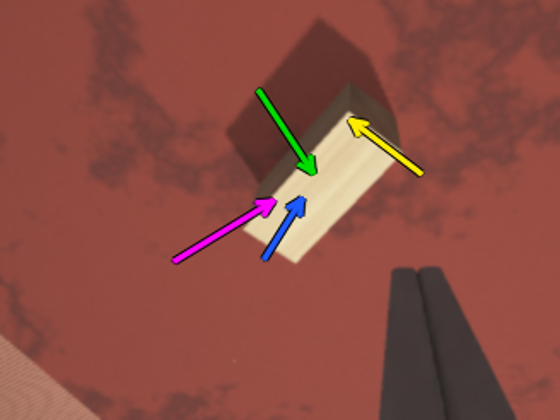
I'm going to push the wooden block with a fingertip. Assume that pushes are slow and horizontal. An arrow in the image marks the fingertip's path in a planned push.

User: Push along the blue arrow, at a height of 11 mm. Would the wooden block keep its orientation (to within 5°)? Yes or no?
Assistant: Yes
